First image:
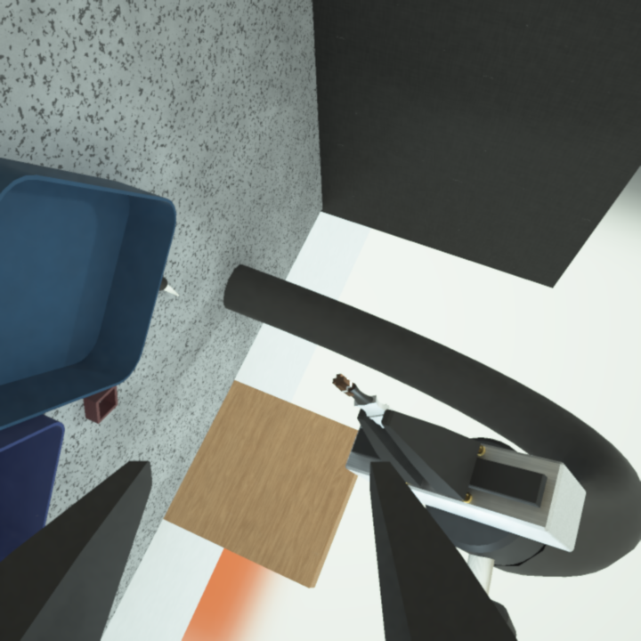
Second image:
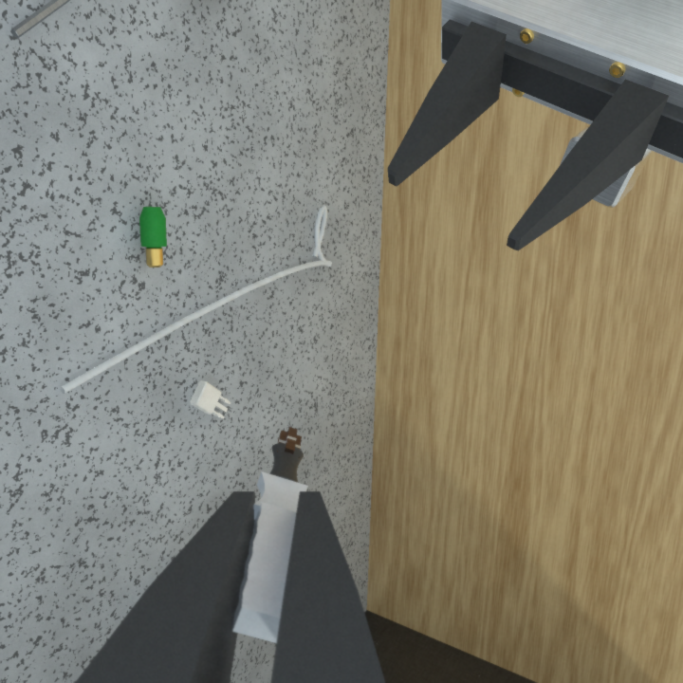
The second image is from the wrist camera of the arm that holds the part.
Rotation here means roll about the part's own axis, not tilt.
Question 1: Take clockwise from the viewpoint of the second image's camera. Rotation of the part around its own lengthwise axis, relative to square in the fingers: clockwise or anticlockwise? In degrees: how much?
19.3° clockwise
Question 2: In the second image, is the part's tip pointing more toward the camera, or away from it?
Away
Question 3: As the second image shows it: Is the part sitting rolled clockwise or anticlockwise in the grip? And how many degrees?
19.3° clockwise
